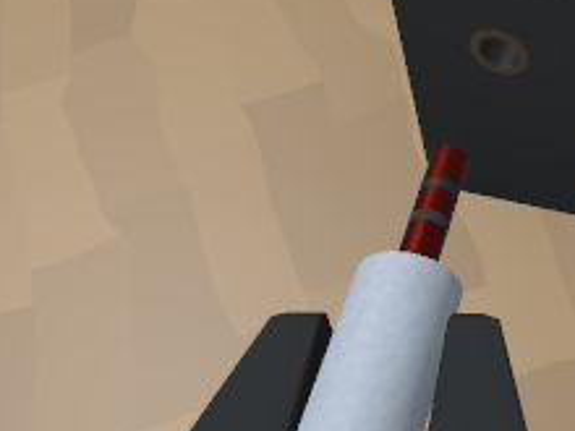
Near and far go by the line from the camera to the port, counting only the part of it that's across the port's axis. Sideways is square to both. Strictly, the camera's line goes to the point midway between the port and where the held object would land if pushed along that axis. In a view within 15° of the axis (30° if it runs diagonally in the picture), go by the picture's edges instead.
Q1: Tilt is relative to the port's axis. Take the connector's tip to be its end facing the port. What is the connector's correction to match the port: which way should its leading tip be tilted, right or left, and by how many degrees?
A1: Right, 6.7 degrees
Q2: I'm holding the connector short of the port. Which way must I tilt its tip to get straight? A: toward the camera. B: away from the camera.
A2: A
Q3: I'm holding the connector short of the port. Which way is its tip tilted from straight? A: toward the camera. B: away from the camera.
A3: B
